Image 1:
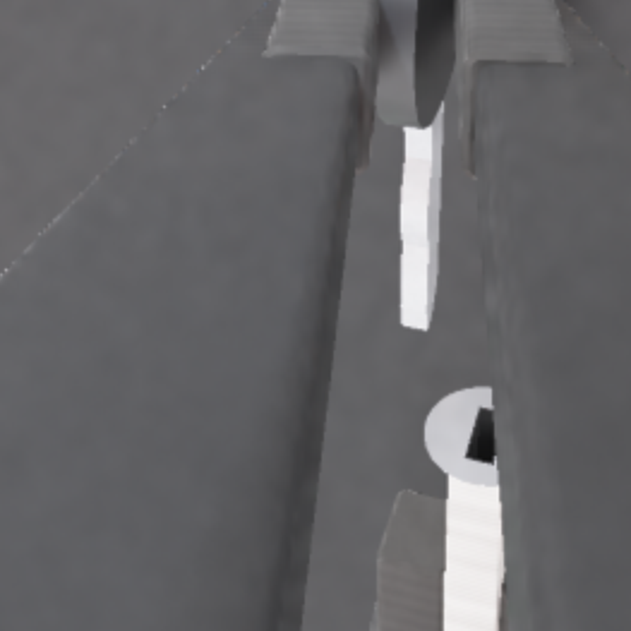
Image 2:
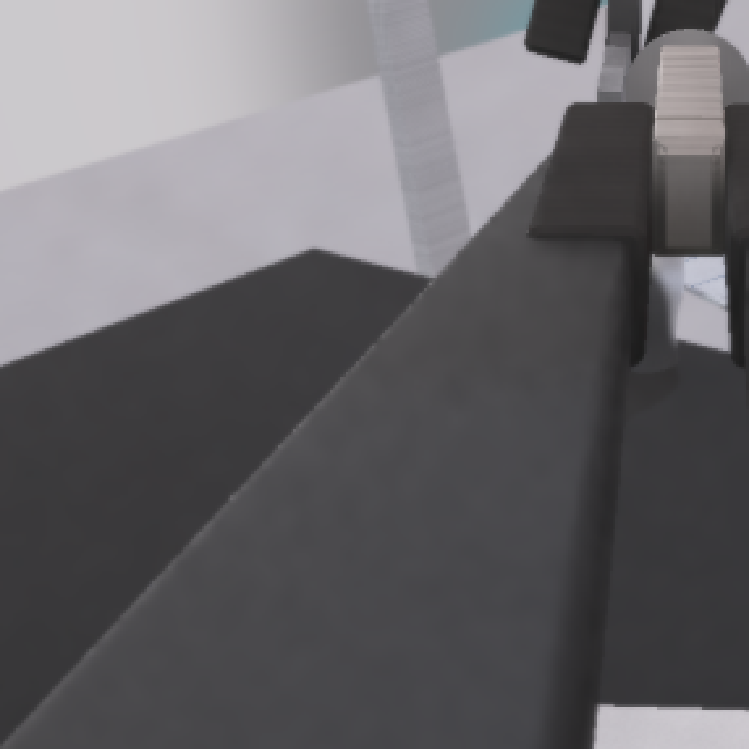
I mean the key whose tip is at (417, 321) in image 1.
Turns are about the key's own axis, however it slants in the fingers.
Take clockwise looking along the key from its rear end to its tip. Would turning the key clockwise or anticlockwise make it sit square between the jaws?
anticlockwise

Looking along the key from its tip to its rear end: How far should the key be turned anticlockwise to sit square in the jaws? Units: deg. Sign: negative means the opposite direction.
-12.4

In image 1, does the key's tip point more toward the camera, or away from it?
away

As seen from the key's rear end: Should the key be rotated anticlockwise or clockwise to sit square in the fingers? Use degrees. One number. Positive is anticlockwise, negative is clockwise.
+12.4
